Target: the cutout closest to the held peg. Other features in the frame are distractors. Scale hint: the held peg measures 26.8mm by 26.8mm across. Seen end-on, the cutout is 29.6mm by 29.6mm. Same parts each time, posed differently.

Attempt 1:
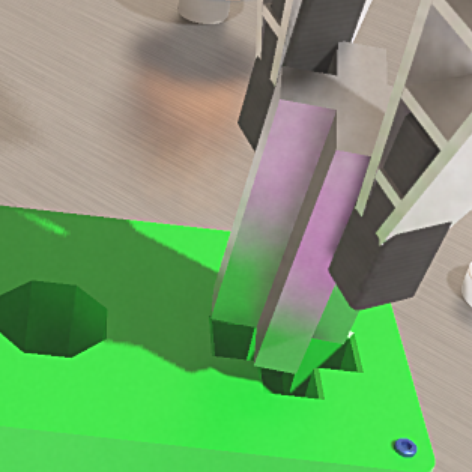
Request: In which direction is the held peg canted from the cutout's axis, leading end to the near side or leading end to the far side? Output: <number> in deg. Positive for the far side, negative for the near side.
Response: 13

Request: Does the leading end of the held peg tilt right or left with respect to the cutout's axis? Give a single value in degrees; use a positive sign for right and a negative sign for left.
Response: -4

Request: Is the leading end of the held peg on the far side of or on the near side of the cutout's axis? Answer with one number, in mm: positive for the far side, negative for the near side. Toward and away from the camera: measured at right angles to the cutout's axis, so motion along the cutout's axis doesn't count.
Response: -4.4

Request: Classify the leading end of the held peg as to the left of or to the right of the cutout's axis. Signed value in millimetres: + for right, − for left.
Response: -2.8
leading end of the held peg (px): (277, 314)

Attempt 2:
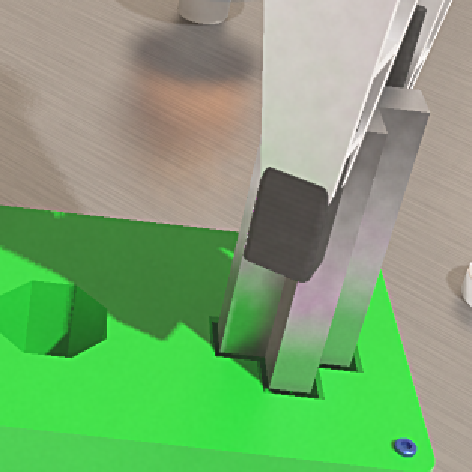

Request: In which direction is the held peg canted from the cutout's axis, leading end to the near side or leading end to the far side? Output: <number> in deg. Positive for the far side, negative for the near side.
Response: 0

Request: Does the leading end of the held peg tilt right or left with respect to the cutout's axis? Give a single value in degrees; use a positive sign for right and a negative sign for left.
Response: 0

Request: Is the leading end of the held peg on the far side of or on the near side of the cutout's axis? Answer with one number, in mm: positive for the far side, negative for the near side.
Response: -1.1

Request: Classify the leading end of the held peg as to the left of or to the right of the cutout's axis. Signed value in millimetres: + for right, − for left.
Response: -0.2
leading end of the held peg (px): (282, 345)

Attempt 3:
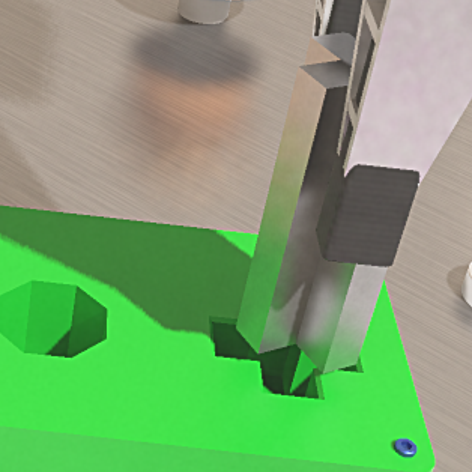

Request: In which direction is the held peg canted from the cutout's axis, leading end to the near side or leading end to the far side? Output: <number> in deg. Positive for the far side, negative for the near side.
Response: 0

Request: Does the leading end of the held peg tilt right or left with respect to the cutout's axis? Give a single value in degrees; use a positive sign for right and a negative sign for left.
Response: 0

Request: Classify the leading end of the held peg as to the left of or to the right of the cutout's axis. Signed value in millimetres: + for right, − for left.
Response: 2.2
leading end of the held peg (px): (300, 326)

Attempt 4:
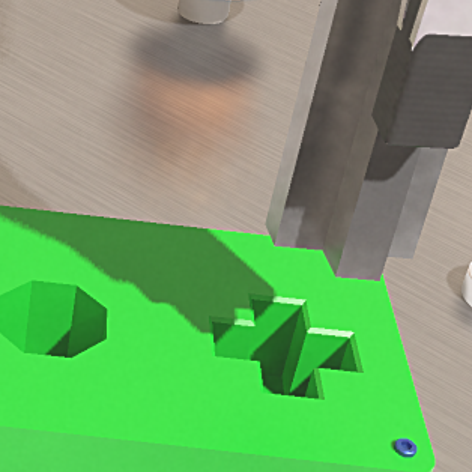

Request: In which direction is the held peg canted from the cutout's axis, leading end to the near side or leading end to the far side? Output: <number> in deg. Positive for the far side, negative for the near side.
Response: -7

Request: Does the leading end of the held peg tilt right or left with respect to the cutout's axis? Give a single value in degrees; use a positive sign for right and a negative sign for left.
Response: 0

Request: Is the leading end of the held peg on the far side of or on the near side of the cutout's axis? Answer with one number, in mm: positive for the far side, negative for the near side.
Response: -4.7

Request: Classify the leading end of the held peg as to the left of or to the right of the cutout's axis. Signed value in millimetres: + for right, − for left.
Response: 4.6
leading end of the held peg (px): (338, 241)

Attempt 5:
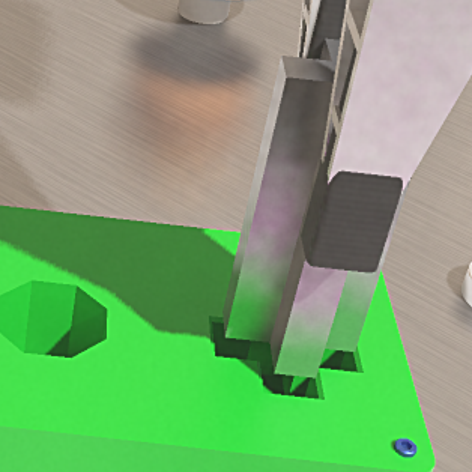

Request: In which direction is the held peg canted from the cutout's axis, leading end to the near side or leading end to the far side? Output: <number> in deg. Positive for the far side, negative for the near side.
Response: 0

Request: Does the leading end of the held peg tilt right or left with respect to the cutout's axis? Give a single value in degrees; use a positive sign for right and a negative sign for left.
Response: 0

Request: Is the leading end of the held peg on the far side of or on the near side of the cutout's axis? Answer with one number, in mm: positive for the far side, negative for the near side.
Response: 0.0

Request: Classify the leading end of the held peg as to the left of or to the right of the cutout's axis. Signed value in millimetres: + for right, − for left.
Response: 0.0
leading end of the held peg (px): (287, 331)

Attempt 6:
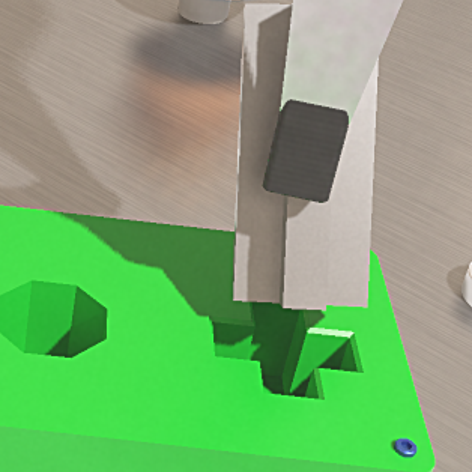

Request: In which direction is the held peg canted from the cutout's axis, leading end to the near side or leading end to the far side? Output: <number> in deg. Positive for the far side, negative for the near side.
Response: -31

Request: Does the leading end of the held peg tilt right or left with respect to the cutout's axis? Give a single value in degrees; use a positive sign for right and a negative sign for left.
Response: 13

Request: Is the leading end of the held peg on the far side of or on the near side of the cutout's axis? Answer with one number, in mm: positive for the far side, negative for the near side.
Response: 2.8

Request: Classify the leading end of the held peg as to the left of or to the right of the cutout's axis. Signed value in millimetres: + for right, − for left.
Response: 0.4
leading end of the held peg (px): (298, 301)

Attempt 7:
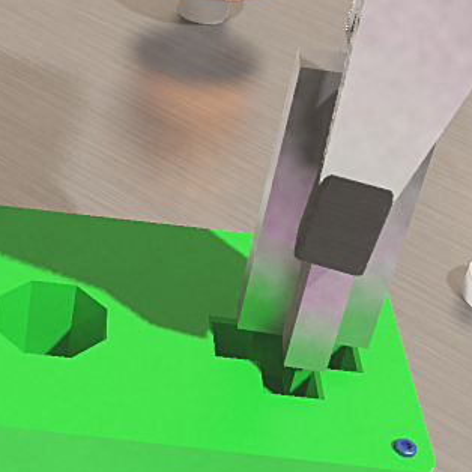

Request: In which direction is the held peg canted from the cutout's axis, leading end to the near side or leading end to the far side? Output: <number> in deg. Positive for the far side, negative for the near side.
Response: 0

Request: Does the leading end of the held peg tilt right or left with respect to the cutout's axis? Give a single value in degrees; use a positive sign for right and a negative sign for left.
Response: 0

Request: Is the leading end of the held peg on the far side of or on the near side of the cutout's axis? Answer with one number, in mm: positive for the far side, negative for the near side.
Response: 1.1

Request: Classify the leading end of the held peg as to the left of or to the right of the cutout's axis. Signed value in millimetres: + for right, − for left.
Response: 2.4
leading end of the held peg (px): (301, 325)

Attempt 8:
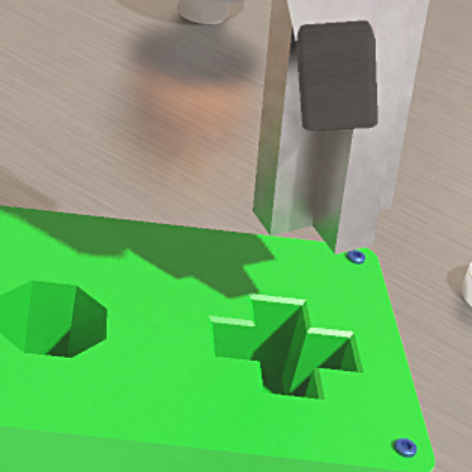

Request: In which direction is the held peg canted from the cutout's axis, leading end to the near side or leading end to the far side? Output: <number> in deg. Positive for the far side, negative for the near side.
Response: 5

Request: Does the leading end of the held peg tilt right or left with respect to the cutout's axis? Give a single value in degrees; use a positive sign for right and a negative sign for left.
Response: 6

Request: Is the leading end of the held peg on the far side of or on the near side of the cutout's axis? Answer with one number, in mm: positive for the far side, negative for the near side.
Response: 10.8

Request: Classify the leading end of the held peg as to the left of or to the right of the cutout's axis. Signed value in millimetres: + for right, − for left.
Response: 0.1
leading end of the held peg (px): (321, 209)
